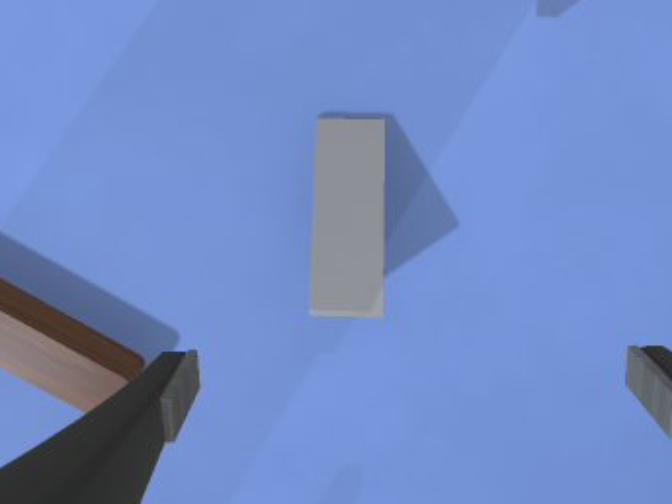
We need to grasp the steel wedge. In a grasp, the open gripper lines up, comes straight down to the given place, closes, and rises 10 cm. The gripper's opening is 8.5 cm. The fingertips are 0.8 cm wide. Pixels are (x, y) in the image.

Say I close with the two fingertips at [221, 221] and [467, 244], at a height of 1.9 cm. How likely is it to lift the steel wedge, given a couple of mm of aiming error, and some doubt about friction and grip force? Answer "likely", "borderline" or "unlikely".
likely
